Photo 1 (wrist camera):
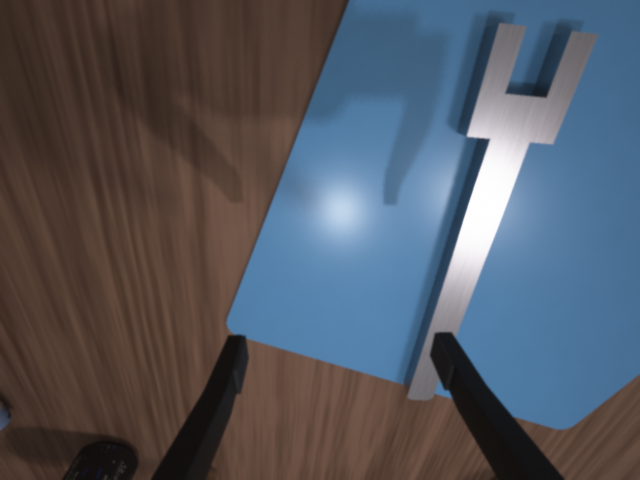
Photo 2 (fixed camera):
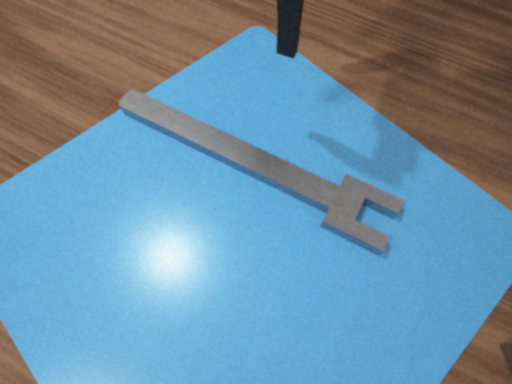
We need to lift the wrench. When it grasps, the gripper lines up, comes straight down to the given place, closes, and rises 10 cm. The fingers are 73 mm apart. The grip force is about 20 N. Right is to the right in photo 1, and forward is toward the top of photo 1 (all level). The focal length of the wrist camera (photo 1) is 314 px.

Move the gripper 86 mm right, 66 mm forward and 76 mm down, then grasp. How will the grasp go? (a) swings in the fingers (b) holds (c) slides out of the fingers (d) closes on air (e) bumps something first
a

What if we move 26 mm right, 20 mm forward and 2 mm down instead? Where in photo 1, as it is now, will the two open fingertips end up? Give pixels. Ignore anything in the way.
[313, 300] and [507, 298]

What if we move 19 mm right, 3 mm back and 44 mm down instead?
[299, 286] and [437, 284]

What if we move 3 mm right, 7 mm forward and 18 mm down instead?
[259, 303] and [426, 301]
